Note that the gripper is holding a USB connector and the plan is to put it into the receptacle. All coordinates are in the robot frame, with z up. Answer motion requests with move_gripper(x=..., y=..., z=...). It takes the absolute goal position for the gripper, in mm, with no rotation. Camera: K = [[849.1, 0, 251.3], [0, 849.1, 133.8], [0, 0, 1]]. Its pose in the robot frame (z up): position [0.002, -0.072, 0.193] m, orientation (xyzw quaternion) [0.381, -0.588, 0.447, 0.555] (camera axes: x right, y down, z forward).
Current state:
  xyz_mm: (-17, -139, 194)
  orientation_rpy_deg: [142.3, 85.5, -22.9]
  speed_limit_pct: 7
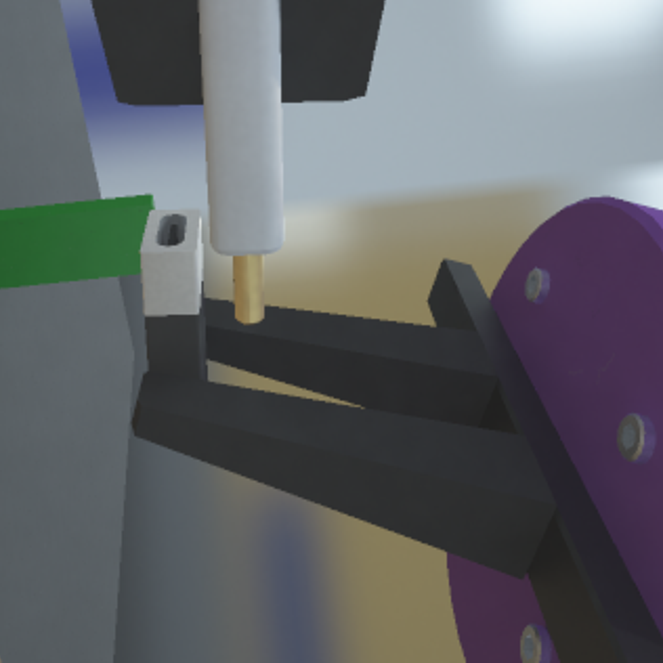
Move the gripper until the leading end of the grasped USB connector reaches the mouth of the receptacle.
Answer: move_gripper(x=-21, y=-166, z=186)
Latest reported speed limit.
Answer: 7%
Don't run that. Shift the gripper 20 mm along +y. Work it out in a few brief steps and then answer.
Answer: Now at (-17, -139, 194)
Move by (0, 20, 0)
x: -17 + 0 = -17
y: -139 + 20 = -119
z: 194 + 0 = 194
=> move_gripper(x=-17, y=-119, z=194)
